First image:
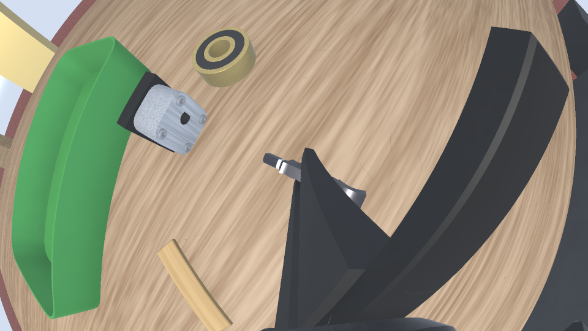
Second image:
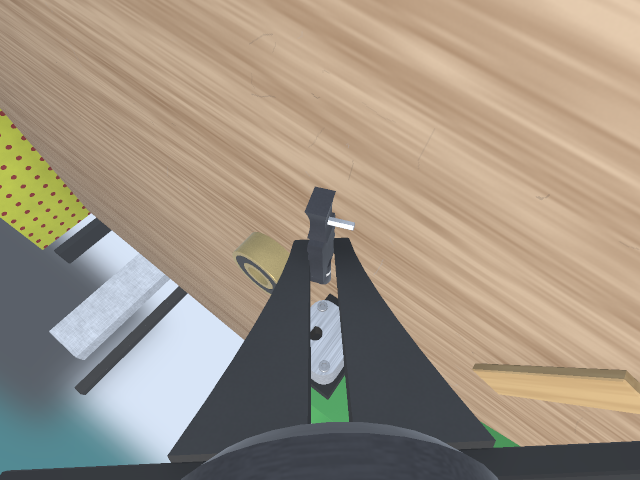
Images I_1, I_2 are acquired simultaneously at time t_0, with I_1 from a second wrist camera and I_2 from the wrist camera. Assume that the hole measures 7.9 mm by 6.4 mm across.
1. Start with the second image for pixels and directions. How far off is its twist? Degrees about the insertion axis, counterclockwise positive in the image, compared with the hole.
+20
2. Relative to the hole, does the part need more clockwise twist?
Yes.
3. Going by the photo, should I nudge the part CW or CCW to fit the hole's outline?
Nudge it 20° CW.
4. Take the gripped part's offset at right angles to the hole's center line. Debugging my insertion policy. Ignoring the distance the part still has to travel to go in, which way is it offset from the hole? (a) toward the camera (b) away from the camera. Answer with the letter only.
b
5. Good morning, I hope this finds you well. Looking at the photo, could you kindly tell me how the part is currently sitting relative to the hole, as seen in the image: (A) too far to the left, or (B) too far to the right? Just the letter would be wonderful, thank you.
B
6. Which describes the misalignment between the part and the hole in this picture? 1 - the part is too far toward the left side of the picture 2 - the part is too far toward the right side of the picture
2
